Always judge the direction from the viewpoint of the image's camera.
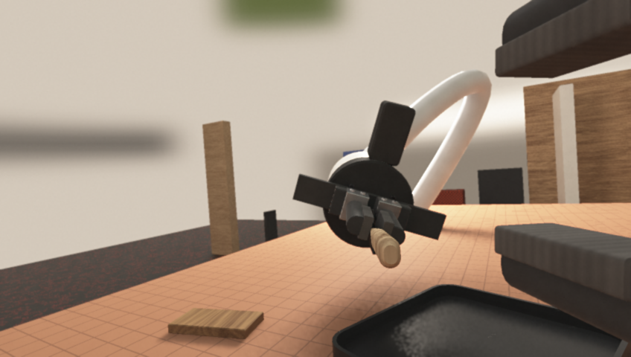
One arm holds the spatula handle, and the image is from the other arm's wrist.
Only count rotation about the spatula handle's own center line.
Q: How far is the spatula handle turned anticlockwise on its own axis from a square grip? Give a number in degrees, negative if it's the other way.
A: 19.1
